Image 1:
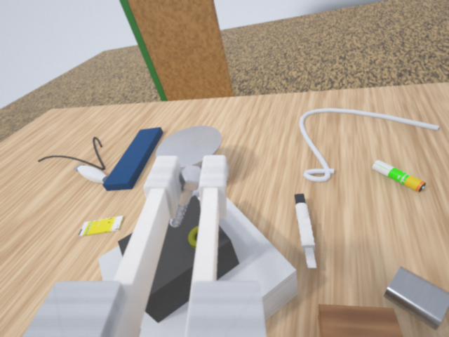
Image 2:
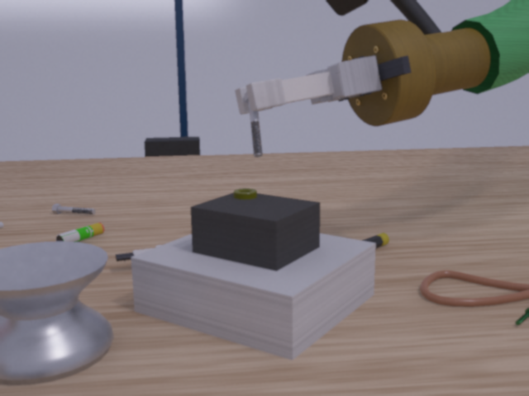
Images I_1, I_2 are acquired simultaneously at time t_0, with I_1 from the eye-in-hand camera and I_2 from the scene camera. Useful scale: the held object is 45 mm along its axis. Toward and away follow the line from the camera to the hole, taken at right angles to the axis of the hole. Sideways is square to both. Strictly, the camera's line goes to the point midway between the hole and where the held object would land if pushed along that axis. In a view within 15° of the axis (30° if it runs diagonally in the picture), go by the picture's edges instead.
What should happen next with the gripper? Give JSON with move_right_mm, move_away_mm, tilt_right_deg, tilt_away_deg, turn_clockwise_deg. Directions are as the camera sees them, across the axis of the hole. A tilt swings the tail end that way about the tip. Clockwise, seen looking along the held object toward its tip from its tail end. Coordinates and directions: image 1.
{"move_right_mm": 9.0, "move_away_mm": 2.7, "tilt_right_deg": -23, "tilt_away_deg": 24, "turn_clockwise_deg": 0}
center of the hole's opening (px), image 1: (199, 234)
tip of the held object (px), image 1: (175, 222)
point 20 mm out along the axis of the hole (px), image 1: (189, 215)
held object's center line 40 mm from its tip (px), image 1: (190, 179)
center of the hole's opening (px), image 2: (245, 190)
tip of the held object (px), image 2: (258, 155)
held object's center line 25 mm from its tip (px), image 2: (254, 120)
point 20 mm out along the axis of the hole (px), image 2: (244, 160)
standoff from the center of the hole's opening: 23 mm
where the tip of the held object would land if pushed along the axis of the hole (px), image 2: (258, 191)
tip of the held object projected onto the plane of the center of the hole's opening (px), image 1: (188, 245)
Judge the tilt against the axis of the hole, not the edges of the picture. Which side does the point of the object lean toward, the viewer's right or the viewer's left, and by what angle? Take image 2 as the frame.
The viewer's right, 4°
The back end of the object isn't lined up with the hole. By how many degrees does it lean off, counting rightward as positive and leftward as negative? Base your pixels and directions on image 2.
-4°
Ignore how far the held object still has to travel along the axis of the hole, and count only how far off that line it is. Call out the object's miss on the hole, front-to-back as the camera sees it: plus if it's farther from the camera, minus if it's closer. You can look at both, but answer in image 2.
-3 mm
